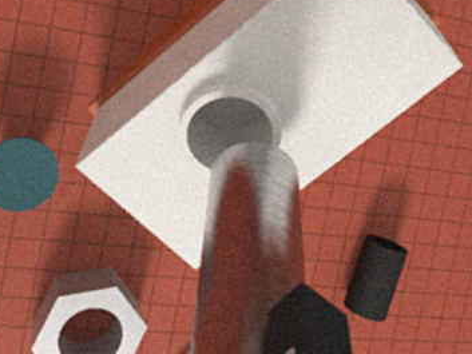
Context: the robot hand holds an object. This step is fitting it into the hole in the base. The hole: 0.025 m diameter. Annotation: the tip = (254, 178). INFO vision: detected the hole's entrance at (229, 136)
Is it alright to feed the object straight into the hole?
No. Swing the object's back end 5° toward the viewer, pivoting on its tip. Shift the object 7 mm to the left and 6 mm toward the viewer. Then push it straight in.
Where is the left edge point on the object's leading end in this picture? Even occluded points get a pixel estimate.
(209, 178)
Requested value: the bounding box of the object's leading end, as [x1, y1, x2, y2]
[210, 142, 298, 213]
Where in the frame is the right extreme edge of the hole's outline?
(273, 135)
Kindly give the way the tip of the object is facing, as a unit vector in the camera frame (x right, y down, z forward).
[-0.02, -0.45, 0.89]
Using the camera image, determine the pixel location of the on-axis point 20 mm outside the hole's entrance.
(228, 173)
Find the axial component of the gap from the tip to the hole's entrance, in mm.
13
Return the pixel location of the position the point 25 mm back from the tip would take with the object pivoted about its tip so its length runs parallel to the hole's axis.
(255, 235)
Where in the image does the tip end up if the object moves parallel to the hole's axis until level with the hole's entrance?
(253, 154)
